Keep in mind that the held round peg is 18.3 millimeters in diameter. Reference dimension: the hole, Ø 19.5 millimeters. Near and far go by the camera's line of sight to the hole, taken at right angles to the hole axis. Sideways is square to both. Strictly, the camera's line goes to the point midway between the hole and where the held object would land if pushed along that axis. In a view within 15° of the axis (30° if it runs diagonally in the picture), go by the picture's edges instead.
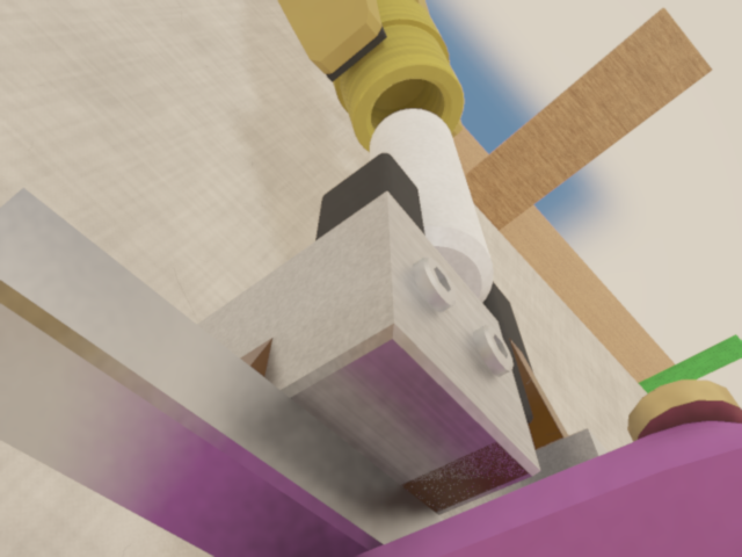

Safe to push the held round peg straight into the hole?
No. Tilt the held round peg's tail end 4.9° right and 21.3° away from the camera, pivoting on its tip. Shift the held round peg 2.4 mm right and 8.8 mm away from the camera. Then guide it straight in.
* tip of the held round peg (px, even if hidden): (410, 147)
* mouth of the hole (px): (409, 116)
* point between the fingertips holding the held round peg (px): (422, 254)
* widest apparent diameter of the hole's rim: 78 px
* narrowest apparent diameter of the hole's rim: 60 px
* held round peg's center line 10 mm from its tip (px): (413, 165)
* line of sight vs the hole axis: 40.4°
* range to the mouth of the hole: 14.7 cm
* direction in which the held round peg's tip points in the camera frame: [0.00, -0.58, 0.81]
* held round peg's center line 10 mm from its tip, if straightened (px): (423, 177)
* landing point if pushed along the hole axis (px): (389, 94)
